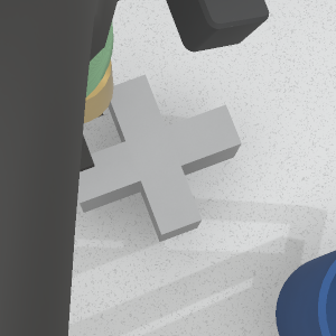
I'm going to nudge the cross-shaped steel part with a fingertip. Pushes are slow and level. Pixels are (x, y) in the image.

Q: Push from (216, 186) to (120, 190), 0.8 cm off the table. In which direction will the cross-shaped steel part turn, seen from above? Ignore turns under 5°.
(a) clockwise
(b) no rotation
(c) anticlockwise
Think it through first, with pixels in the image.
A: In the image, it goes mostly left.
The center of mass is at (152, 160).
The push's line passes below the center of mass.
Pushing left, below the center of mass, turns it clockwise.
Answer: a
